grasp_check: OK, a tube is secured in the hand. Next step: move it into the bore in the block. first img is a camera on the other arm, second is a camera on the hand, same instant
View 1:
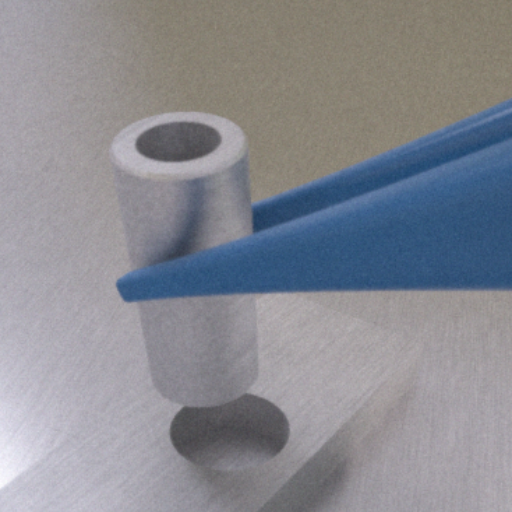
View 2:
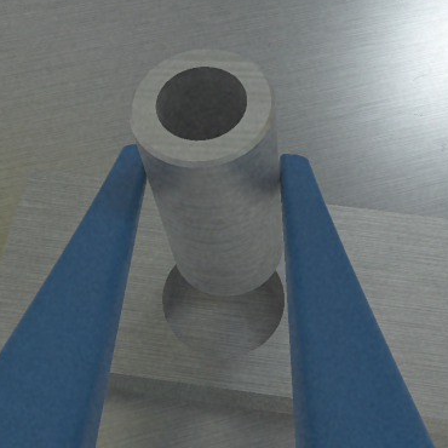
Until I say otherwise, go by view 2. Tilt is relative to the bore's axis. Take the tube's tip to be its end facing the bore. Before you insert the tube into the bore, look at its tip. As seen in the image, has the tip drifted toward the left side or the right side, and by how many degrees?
The right side, 5 degrees
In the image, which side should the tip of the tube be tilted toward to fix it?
Left
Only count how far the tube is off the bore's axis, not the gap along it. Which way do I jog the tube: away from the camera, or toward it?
toward
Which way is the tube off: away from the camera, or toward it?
away
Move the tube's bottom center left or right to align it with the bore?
left
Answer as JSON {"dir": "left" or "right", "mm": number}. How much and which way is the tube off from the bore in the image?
{"dir": "right", "mm": 0.9}
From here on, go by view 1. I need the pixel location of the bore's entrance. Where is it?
(229, 429)
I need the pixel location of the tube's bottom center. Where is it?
(205, 369)
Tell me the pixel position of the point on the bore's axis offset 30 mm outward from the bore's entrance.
(226, 331)
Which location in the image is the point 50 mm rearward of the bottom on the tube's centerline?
(183, 180)
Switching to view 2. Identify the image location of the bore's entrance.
(223, 297)
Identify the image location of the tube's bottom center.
(227, 244)
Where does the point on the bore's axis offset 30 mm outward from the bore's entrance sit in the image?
(224, 244)
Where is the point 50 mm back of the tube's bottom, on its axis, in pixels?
(206, 127)
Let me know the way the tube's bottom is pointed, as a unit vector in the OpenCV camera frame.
[0.08, 0.54, 0.84]
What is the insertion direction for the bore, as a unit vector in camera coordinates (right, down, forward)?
[-0.01, 0.55, 0.84]
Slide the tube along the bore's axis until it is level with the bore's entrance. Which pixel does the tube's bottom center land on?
(227, 271)
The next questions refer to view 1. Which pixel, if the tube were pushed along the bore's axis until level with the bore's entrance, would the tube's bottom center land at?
(207, 418)
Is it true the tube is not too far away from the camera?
No
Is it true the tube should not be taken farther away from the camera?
Yes
